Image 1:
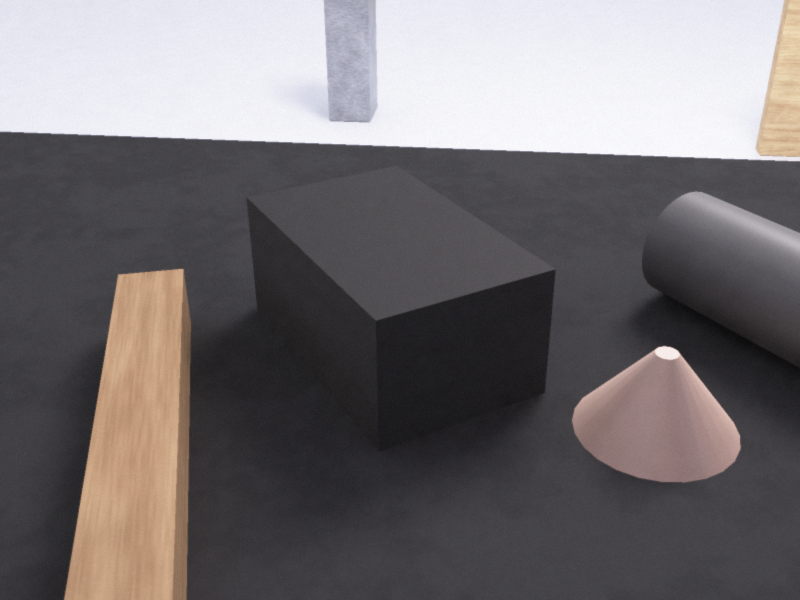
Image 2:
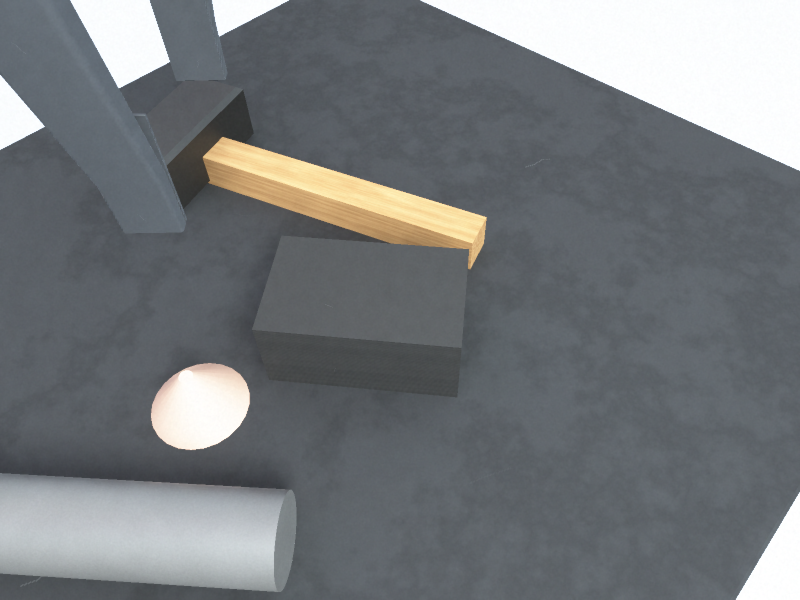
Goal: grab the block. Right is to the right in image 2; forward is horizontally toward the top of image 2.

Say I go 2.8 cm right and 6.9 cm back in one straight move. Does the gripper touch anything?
No.
